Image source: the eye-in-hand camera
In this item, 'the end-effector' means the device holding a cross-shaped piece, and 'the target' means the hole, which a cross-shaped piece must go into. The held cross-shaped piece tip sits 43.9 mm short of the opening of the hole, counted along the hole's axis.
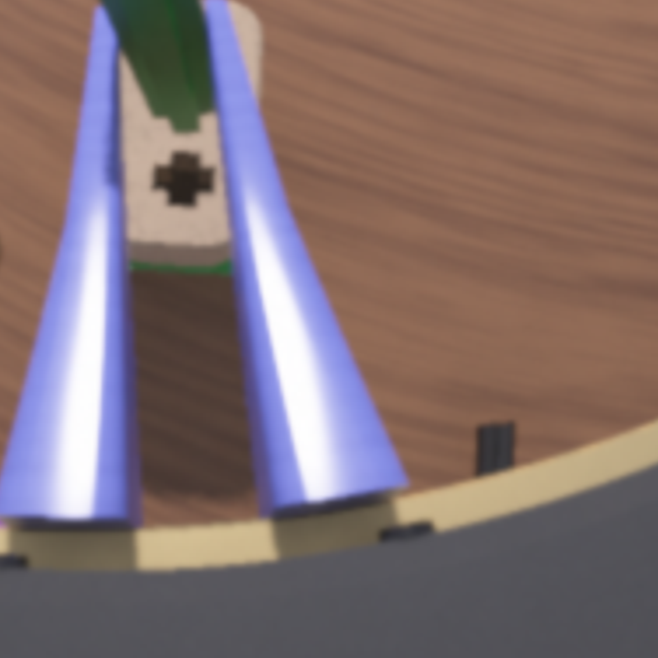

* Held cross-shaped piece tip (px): (185, 104)
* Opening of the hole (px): (183, 179)
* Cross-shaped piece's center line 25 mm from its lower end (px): (174, 70)
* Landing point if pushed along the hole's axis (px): (185, 148)
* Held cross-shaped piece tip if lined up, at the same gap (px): (183, 141)

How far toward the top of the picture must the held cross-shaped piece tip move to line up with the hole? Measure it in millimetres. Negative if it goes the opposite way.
-8

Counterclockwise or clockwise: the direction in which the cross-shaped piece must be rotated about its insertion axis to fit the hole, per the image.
clockwise

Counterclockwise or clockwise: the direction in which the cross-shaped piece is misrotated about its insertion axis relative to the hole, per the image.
counterclockwise

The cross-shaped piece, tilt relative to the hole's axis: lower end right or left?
Right

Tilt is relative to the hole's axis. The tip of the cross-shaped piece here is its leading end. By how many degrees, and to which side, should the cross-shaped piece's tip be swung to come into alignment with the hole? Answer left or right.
4 degrees, left

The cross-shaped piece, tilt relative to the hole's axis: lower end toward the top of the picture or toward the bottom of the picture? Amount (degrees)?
0°
